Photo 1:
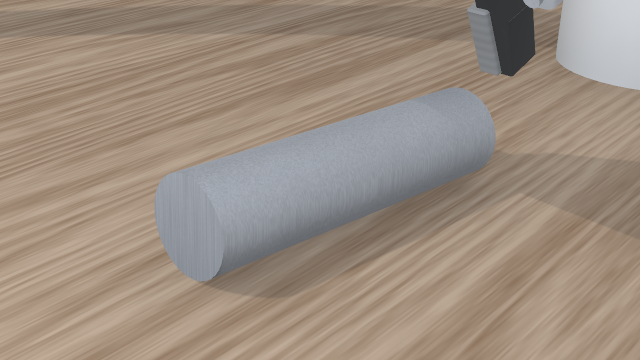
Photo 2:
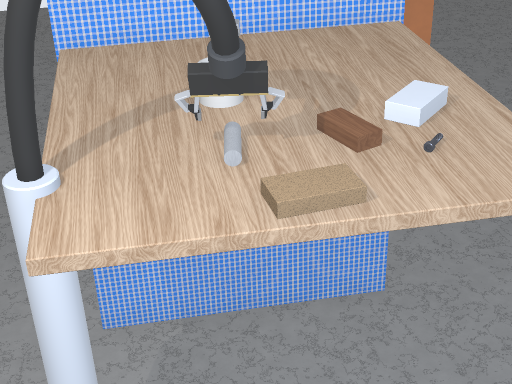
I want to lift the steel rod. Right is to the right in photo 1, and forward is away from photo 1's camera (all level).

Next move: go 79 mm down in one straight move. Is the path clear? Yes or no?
No
